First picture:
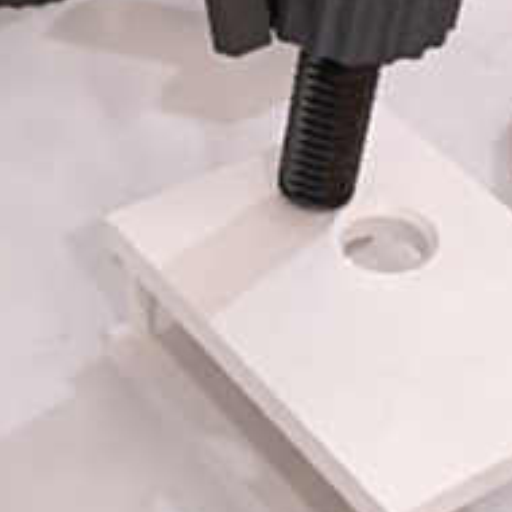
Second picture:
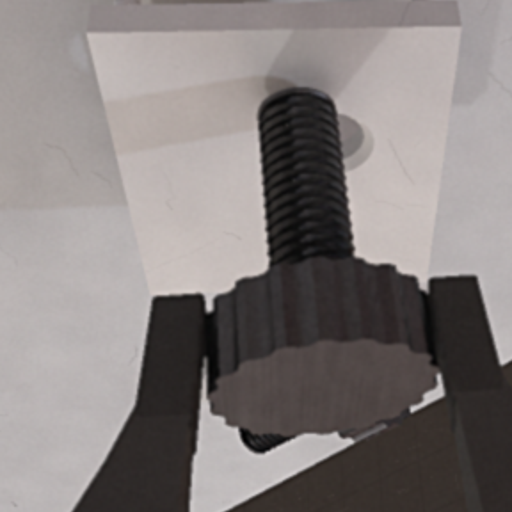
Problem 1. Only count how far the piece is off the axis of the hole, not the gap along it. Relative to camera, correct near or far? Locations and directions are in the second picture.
Far
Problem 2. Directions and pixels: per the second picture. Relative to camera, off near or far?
Near
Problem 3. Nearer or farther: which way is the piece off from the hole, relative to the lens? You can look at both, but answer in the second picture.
Nearer
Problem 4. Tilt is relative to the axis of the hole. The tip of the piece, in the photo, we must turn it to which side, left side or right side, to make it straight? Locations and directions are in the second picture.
right
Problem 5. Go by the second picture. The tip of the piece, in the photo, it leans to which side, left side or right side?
left
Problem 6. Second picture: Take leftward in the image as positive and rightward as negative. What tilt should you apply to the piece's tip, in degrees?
-3°
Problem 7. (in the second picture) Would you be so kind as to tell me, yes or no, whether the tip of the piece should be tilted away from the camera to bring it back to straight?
Yes
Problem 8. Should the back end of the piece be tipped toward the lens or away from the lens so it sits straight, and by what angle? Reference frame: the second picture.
Toward the lens, 3°
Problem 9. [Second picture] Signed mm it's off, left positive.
5.1 mm
